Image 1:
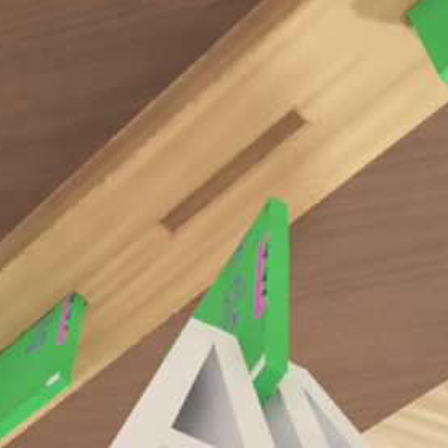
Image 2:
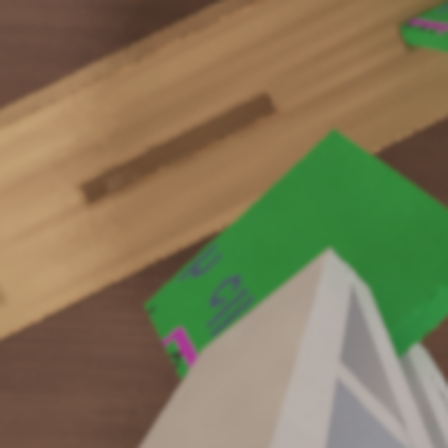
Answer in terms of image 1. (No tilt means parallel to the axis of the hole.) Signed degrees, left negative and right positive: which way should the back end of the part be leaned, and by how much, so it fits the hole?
+4°
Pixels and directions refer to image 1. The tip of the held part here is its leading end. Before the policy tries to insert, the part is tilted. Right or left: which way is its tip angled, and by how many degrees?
Right, 4 degrees
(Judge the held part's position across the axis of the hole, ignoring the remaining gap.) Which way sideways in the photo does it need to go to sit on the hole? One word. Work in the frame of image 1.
right
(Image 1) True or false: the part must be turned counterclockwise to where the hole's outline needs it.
False
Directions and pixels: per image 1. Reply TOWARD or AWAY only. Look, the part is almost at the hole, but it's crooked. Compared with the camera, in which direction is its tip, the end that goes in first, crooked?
AWAY
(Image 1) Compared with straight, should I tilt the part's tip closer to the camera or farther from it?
Closer to the camera.
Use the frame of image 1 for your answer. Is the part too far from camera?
No
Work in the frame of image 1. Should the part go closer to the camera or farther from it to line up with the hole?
Farther
